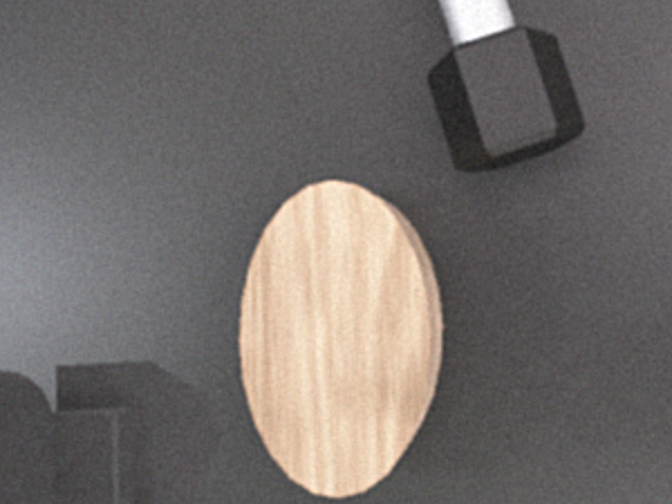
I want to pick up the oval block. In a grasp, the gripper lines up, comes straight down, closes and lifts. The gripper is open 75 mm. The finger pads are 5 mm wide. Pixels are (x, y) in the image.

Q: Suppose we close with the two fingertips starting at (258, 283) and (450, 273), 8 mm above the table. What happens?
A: It's held firmly, and lifts cleanly.
